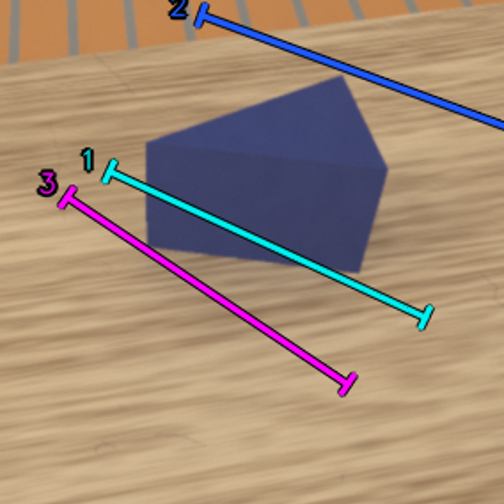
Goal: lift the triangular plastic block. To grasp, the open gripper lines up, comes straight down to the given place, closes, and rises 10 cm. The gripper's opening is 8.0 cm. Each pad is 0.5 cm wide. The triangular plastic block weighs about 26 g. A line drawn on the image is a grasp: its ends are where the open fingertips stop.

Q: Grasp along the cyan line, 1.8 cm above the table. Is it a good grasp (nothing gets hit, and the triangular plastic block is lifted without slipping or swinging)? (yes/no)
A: yes
